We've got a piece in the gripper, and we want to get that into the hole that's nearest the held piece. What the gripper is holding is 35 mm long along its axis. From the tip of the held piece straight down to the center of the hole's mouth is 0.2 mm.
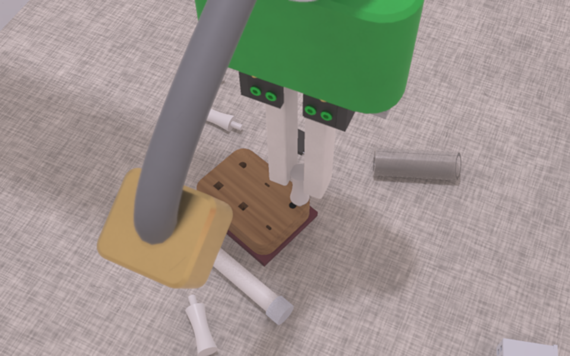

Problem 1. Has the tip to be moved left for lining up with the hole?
yes
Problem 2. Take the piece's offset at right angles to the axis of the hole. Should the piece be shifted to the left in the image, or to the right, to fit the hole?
It should be shifted to the left.
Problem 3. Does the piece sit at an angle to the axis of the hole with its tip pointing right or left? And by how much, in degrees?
right, 1°
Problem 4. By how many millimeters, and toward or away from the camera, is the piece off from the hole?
1.4 mm away from the camera.
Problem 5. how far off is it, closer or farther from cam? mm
farther, 1.4 mm
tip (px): [299, 203]
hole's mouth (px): [292, 205]
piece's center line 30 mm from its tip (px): [299, 177]
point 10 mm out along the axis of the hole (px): [292, 196]
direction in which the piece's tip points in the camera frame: [0.01, 0.54, 0.84]
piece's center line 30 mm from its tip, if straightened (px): [300, 176]
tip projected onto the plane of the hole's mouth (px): [299, 203]
